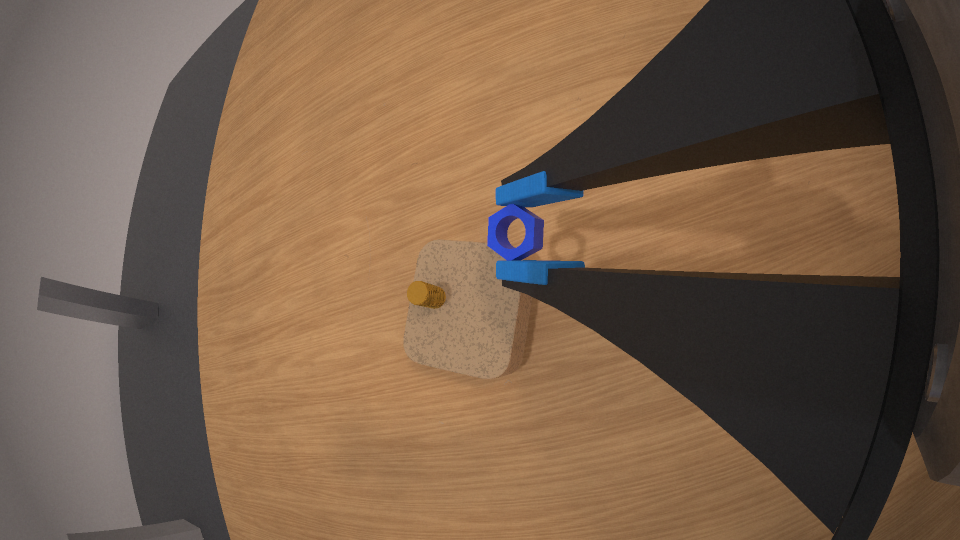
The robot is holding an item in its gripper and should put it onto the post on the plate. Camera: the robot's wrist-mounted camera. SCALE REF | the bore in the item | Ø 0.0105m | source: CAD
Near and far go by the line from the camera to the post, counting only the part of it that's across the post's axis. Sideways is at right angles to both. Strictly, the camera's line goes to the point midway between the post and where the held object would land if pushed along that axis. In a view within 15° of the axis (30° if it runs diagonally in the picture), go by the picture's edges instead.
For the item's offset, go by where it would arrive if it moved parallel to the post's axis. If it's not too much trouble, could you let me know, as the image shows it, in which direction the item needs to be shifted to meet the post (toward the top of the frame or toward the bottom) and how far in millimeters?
Toward the bottom of the frame, 35.9 mm

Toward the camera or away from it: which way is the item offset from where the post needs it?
Toward

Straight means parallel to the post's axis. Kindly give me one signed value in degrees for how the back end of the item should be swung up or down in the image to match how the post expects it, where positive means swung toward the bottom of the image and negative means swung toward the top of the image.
-15°
